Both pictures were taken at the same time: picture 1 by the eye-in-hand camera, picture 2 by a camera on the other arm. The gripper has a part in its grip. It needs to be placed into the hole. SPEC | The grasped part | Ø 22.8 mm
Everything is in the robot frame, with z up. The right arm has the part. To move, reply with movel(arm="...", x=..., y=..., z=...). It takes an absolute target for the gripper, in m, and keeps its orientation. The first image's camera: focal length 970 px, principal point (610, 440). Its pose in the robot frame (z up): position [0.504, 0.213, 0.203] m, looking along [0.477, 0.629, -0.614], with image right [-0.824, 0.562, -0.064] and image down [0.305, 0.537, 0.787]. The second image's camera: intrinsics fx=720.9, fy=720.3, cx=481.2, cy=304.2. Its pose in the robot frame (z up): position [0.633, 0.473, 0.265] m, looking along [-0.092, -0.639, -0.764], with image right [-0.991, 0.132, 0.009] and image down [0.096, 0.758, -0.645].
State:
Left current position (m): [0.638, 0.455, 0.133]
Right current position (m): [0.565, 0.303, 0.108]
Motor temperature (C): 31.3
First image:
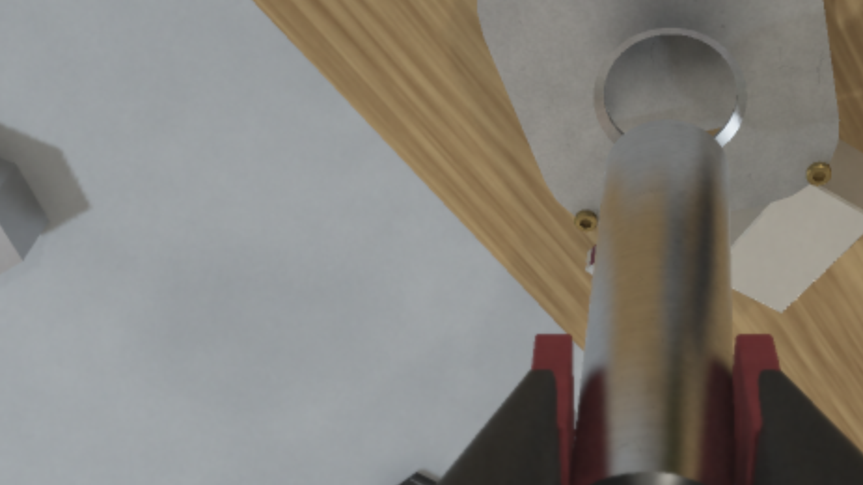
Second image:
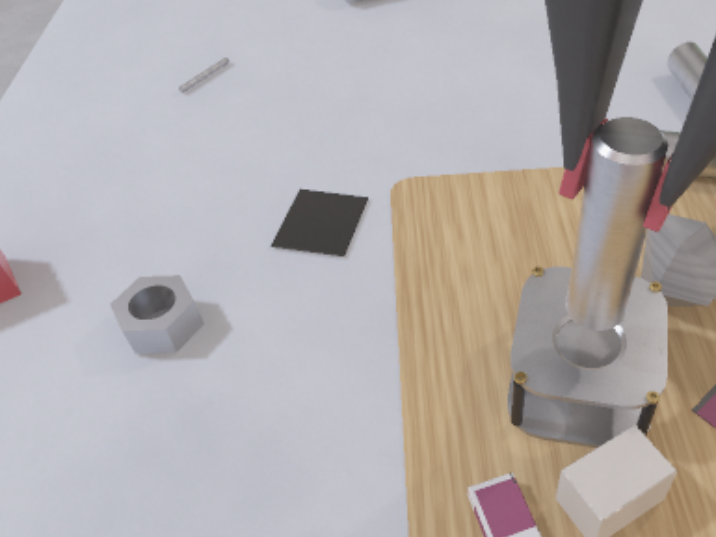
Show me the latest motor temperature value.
31.3 C
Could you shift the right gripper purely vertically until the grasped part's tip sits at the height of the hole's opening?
movel(arm="right", x=0.565, y=0.303, z=0.088)
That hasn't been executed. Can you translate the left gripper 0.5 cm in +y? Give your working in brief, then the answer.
Now at [0.638, 0.455, 0.133]
Move by [0.000, 0.005, 0.000]
x: 0.638 + 0.000 = 0.638
y: 0.455 + 0.005 = 0.460
z: 0.133 + 0.000 = 0.133
So: movel(arm="left", x=0.638, y=0.460, z=0.133)
